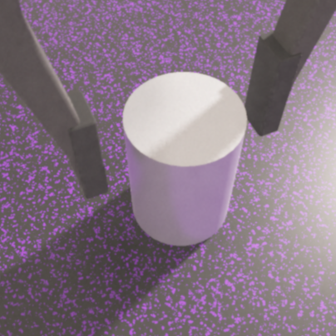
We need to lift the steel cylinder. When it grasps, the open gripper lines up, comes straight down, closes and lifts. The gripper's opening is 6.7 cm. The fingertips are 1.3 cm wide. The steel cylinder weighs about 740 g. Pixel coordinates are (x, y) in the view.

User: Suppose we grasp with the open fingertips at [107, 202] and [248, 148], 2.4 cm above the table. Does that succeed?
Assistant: Yes
